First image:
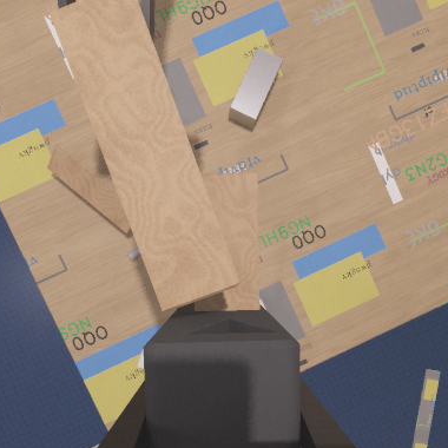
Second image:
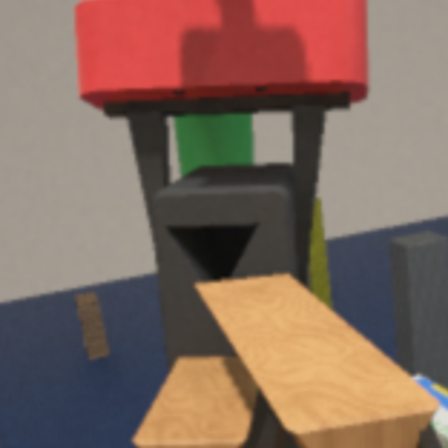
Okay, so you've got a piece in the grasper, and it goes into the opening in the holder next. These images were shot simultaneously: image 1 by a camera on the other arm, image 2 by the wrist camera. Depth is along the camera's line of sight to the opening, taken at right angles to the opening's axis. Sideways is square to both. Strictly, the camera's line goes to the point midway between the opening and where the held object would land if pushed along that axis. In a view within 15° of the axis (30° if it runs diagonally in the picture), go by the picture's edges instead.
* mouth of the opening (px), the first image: (230, 327)
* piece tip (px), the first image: (203, 296)
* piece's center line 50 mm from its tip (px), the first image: (166, 198)
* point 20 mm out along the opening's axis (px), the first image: (228, 279)
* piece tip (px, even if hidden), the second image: (243, 304)
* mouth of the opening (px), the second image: (213, 252)
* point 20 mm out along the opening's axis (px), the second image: (205, 264)
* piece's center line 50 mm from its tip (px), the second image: (274, 342)
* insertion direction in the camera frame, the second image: [0.03, -0.30, 0.95]
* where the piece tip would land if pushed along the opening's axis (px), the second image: (246, 297)
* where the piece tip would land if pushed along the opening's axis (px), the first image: (203, 319)
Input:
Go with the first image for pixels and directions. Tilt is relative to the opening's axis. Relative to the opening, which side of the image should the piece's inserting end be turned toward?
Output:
Left
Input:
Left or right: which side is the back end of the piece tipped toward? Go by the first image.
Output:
Left
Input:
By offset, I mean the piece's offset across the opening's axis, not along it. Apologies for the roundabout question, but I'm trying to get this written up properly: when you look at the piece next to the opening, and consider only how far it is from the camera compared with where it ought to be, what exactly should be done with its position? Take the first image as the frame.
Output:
Move it closer to the camera
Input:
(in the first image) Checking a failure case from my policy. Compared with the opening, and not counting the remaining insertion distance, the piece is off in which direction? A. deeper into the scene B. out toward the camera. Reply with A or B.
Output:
A
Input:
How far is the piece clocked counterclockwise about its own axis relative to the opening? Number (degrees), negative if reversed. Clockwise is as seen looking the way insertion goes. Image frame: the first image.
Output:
0
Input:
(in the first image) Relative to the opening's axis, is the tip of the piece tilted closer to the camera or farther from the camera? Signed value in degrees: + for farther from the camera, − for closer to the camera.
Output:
0
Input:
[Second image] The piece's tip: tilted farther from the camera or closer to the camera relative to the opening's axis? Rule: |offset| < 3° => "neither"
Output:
farther
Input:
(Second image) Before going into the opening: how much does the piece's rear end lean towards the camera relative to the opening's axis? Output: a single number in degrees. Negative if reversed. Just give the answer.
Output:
+10
